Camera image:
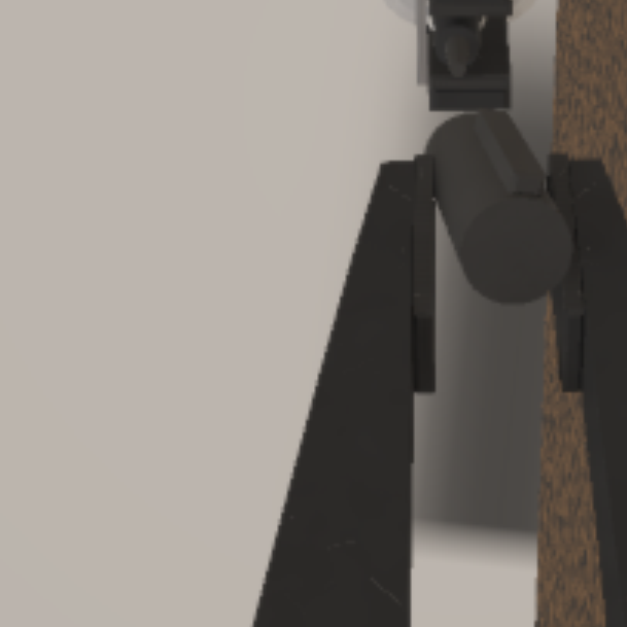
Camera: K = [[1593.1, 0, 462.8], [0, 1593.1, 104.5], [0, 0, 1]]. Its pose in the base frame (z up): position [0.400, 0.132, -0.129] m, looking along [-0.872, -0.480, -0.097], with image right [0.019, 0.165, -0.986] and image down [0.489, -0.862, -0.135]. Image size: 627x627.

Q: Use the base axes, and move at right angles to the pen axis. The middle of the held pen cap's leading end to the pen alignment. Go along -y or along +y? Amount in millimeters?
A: +y, 3 mm
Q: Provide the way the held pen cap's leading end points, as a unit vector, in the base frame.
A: [-0.97, -0.25, 0.09]
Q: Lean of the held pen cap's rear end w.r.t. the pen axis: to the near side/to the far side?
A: Near side
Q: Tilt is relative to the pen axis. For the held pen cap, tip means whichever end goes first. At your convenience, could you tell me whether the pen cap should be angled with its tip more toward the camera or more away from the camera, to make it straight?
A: Toward
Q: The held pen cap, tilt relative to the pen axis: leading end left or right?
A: Left
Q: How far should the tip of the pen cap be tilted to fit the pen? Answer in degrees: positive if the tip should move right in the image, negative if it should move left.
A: +7.8°
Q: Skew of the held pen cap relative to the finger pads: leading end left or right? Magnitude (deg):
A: Left, 7.6°
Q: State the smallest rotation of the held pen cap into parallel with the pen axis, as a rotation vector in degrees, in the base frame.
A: [1, -6, -10]
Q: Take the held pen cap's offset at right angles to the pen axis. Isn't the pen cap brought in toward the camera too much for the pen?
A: No
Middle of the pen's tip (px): (457, 70)
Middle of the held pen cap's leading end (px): (470, 158)
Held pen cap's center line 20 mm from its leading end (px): (498, 214)
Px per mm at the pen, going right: 7.7
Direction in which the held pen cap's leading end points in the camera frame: [-0.14, -0.27, 0.95]
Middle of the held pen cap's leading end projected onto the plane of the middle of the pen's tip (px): (468, 95)
